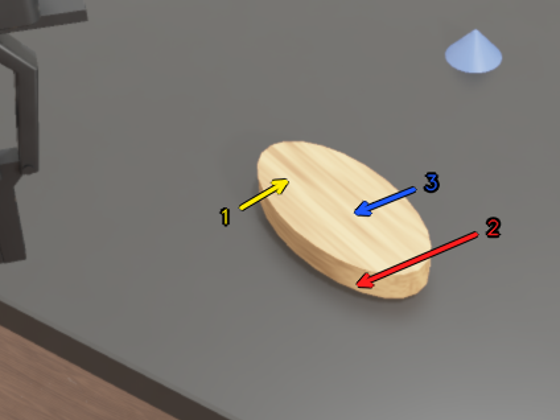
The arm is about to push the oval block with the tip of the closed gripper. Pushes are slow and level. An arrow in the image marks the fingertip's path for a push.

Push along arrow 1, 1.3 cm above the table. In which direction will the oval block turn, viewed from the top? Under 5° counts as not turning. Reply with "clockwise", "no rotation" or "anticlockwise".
clockwise
